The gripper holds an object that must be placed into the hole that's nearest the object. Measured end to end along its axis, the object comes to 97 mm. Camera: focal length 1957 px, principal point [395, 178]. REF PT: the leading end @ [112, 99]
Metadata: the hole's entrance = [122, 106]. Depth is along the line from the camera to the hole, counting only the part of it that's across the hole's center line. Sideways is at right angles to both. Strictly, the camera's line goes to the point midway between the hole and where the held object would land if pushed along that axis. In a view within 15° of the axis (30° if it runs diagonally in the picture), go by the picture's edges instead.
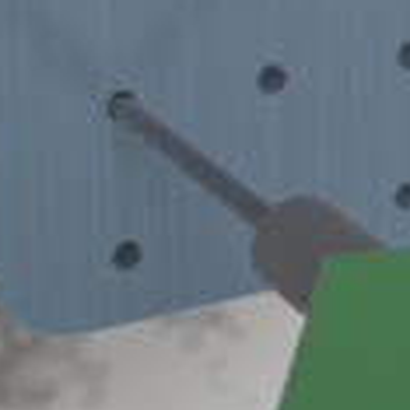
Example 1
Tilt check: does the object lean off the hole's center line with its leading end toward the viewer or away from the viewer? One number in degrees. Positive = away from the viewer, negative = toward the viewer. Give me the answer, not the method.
+2.4

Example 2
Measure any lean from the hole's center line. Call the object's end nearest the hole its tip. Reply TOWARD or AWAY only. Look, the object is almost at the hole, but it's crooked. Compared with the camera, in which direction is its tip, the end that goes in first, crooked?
AWAY

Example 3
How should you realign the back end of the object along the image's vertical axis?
Tilt it down

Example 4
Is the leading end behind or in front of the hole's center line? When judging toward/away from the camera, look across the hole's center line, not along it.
in front
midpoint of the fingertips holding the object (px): [395, 350]
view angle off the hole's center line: 30.3°
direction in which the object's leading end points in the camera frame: [-0.49, -0.32, 0.81]

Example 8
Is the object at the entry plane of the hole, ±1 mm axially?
yes
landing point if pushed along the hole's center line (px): [112, 99]
